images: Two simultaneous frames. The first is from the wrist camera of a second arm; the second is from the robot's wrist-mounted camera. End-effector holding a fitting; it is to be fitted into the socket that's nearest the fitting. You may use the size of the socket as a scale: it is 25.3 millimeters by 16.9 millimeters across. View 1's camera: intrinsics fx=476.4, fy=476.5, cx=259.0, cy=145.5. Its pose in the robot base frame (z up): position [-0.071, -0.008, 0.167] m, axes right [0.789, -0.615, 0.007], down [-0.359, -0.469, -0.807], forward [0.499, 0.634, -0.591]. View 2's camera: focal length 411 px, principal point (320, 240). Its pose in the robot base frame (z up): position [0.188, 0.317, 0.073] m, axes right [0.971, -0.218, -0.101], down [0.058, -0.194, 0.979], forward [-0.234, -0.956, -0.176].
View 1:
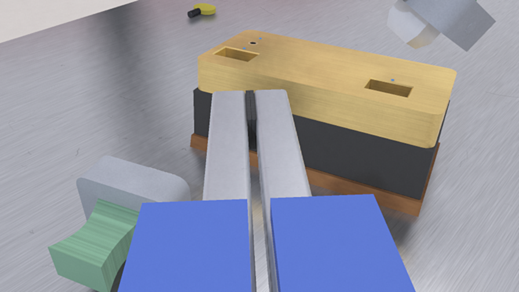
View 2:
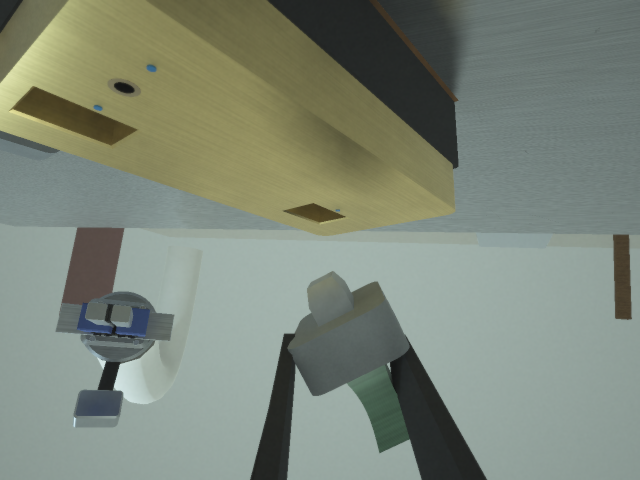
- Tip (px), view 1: (400, 37)
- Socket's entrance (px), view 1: (388, 87)
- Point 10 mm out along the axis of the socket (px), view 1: (391, 71)
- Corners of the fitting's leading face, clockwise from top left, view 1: (386, 25), (396, 31), (415, 49), (406, 43)
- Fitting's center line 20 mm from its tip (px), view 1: (426, 7)
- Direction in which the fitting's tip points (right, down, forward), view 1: [-0.58, 0.70, 0.41]
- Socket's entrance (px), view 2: (316, 214)
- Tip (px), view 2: (320, 279)
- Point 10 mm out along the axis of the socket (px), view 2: (316, 235)
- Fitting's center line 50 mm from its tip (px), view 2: (373, 379)
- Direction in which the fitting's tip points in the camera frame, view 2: [-0.47, -0.88, -0.01]
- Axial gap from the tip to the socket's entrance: 3.0 cm
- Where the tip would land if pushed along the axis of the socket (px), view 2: (321, 214)
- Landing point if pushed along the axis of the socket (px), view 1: (390, 86)

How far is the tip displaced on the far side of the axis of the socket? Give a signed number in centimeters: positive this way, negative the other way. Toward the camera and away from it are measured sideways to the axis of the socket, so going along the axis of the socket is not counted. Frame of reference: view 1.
+0.2

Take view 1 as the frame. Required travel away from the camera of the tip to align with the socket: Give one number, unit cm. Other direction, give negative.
-0.2

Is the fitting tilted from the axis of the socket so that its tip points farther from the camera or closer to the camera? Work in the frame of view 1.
Closer

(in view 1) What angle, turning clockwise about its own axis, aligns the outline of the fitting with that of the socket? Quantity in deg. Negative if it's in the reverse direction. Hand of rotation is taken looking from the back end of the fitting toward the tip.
-31

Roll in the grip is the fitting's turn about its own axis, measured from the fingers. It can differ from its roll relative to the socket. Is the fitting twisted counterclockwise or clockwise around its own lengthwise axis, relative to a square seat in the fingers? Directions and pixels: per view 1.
Counterclockwise

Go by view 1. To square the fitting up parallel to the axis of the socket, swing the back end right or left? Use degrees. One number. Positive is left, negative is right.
+30

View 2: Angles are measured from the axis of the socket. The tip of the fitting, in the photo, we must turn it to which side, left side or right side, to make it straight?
right

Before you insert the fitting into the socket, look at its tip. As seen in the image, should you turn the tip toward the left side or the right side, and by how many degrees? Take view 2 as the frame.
The right side, 29 degrees
